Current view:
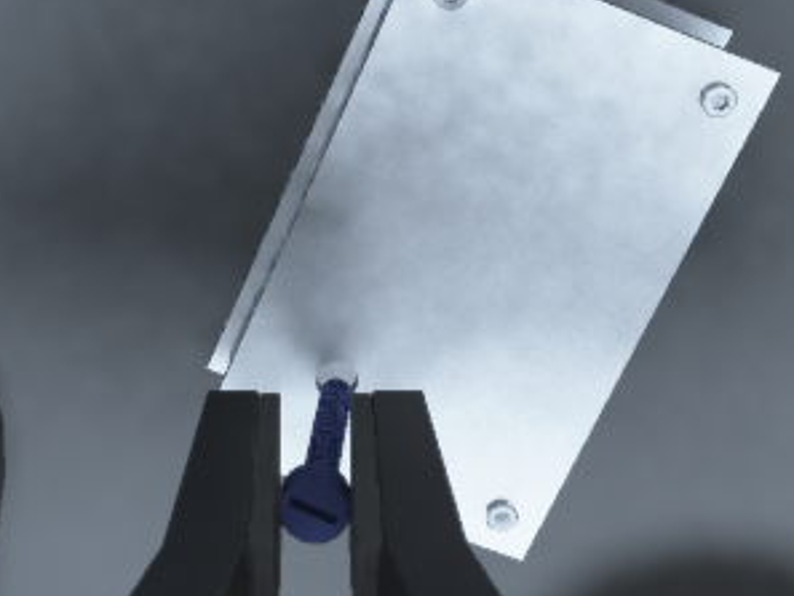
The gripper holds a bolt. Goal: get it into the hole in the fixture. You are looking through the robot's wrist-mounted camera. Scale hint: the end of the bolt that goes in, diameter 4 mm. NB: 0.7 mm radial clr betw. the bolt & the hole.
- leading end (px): (336, 392)
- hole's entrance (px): (336, 380)
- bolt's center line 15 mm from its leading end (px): (324, 452)
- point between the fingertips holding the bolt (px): (315, 468)
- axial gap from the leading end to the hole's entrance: 1 mm
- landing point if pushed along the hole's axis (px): (336, 386)
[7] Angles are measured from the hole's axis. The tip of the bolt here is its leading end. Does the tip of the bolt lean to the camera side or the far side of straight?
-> It leans to the far side, by 8.1°.
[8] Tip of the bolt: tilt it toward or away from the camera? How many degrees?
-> Toward, 8.1°
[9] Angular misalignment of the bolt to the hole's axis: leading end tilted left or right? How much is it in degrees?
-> right, 5.7°
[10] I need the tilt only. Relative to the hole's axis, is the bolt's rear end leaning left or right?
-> left
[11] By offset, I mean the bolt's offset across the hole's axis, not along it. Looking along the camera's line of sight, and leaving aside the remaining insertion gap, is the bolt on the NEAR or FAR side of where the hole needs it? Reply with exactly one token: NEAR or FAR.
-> FAR
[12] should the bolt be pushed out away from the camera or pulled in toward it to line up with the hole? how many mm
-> pulled in toward the camera, 1 mm
